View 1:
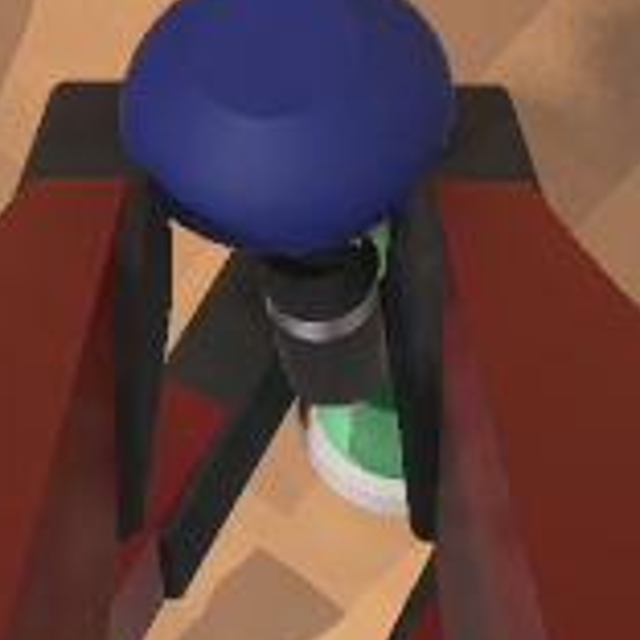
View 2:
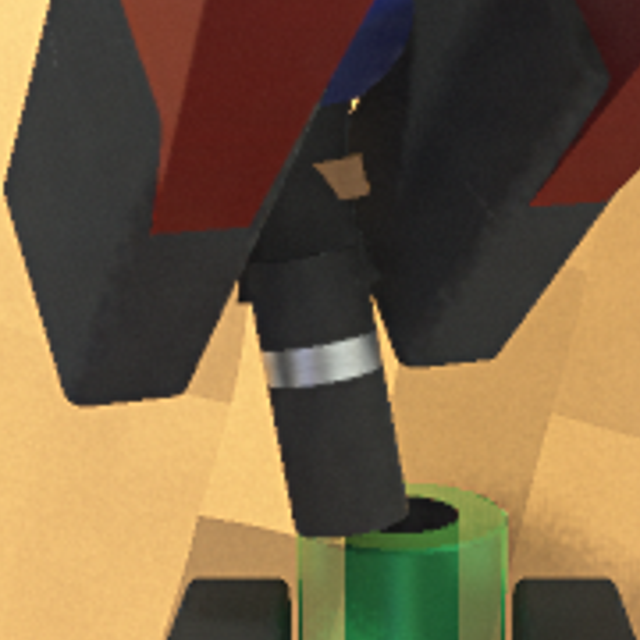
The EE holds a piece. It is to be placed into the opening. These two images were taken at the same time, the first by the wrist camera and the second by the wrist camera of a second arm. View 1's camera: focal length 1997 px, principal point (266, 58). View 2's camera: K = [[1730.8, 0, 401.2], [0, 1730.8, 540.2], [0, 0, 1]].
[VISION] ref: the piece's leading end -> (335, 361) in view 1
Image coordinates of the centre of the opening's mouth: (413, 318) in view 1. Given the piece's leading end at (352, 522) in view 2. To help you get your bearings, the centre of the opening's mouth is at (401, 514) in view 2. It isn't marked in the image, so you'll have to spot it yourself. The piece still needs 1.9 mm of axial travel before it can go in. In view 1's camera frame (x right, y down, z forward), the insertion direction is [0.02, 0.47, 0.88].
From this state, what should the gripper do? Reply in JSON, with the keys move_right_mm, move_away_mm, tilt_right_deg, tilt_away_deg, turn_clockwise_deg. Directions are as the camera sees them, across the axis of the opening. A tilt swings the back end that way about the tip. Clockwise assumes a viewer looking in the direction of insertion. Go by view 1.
{"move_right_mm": 6.7, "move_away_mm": 5.5, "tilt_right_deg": 7, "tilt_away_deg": -9, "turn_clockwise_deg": 0}
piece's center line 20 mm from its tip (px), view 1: (312, 242)
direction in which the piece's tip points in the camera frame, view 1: [0.12, 0.60, 0.79]
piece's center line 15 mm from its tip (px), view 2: (319, 343)
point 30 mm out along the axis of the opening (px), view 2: (401, 162)
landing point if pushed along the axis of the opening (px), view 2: (352, 544)
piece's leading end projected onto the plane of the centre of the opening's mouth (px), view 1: (335, 368)
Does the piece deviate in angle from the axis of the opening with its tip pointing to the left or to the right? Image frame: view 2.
right
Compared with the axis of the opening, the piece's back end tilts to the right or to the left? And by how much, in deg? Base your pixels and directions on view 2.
10° left
